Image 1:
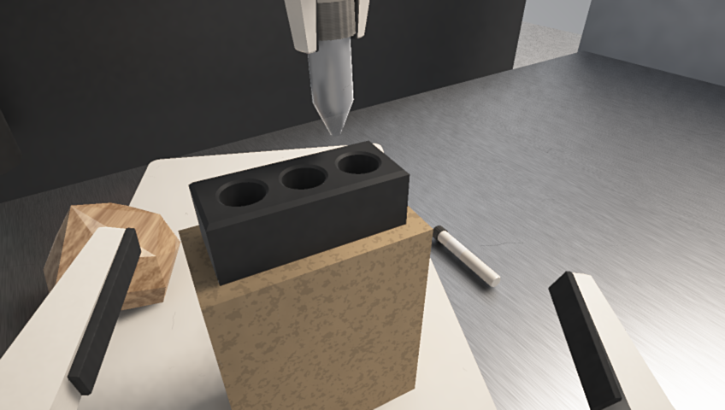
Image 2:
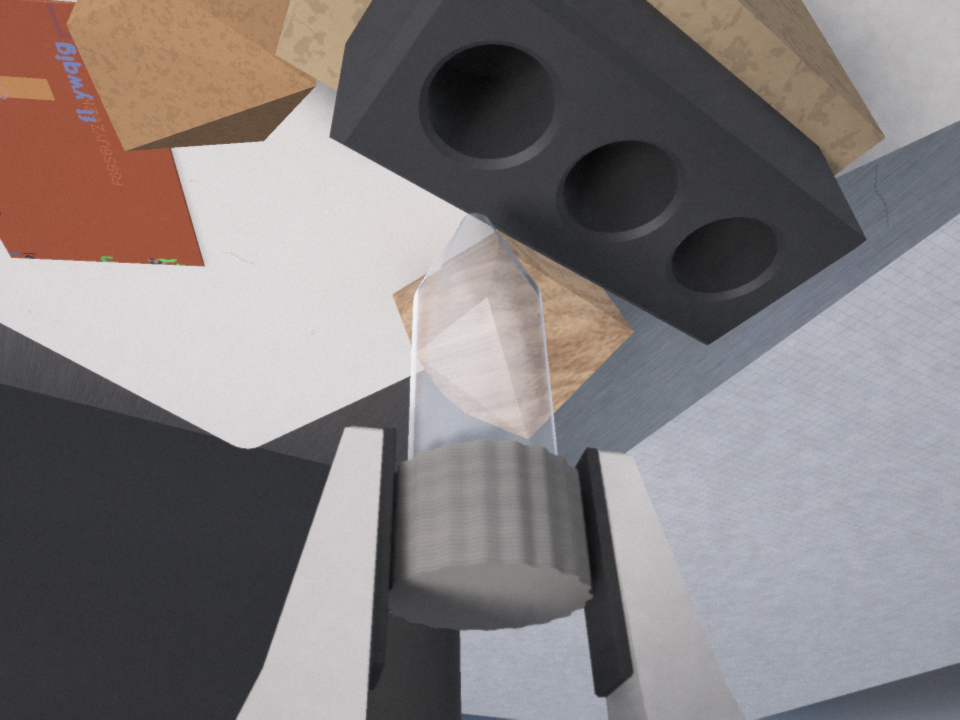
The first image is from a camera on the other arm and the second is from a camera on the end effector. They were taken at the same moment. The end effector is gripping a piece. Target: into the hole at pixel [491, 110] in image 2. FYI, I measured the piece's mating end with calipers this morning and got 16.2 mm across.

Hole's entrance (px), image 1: (358, 162)
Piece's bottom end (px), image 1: (335, 134)
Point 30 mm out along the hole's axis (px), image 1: (357, 91)
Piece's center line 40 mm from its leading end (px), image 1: (327, 32)
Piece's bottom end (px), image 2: (475, 224)
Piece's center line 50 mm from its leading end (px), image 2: (486, 583)
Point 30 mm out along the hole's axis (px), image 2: (500, 270)
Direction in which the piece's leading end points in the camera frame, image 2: [-0.03, -0.81, 0.59]
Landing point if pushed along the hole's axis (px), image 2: (473, 181)
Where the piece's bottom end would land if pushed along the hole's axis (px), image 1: (336, 153)
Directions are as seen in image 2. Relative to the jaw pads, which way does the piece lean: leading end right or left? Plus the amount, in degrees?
Left, 1 deg
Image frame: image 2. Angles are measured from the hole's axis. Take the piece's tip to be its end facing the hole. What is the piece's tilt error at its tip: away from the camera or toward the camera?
The tip is off by 2° toward the camera.
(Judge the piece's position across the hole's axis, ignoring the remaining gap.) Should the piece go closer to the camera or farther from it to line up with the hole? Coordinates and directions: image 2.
Closer
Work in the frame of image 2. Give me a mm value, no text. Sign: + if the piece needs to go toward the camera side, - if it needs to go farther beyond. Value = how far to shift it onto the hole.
12
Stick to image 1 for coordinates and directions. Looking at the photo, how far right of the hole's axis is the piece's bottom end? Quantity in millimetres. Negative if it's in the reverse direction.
-9
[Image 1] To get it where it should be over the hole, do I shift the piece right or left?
right
